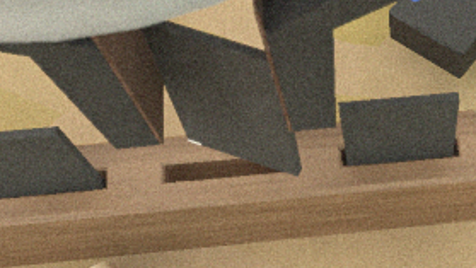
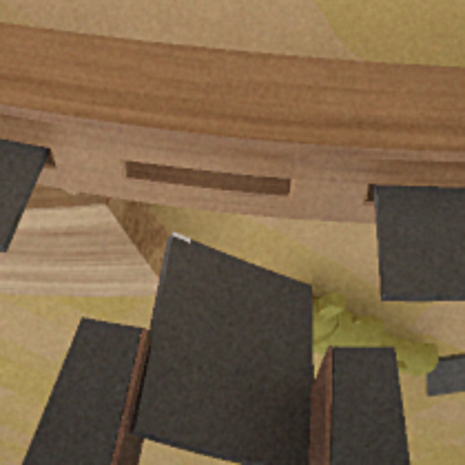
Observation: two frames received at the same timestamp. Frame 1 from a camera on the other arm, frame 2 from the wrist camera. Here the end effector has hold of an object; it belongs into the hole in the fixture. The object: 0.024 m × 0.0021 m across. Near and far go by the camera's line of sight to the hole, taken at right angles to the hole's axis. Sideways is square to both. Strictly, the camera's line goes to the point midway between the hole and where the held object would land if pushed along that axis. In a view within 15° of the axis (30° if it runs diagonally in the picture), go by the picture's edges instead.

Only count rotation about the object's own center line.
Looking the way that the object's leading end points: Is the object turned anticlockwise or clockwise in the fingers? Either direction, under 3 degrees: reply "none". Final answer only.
Clockwise

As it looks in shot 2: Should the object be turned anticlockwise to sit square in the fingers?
Yes

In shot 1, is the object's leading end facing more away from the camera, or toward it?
Away

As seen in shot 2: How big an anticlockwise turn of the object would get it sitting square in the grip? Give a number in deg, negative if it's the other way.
27

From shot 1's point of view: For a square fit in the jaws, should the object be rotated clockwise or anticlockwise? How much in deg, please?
Anticlockwise, 27 degrees
